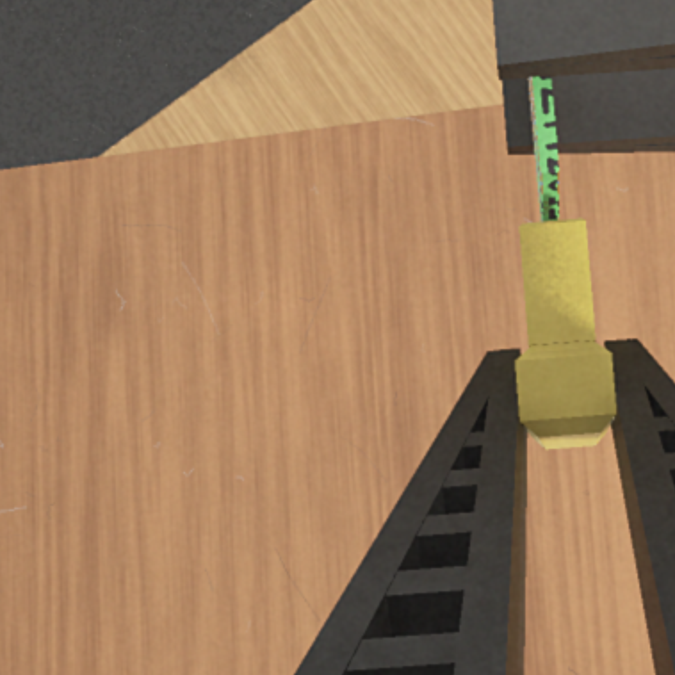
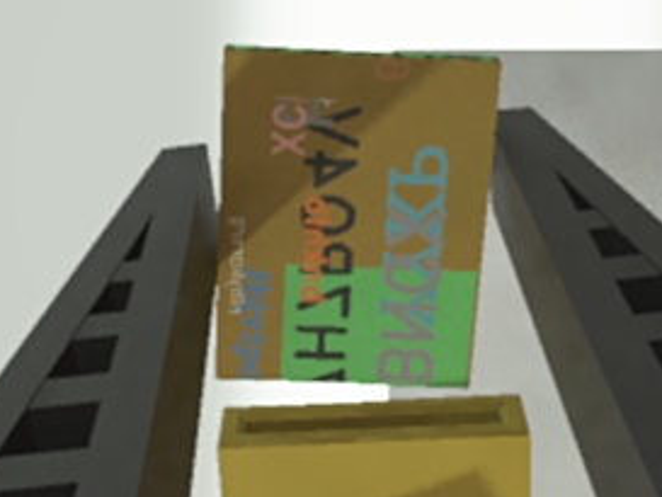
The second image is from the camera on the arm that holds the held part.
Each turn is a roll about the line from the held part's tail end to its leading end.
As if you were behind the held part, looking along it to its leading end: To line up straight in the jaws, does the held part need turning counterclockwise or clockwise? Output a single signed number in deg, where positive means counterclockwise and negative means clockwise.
0
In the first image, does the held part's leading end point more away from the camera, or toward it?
toward
